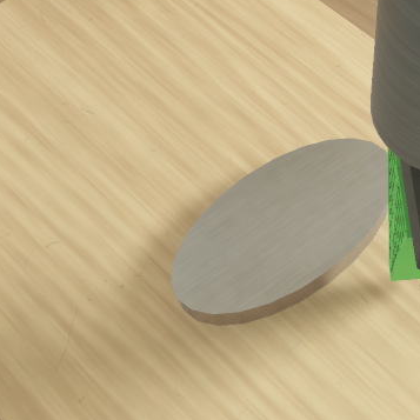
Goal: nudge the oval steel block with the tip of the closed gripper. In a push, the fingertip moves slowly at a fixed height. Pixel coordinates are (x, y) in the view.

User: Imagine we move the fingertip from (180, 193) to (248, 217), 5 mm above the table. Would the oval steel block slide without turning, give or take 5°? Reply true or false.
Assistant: true
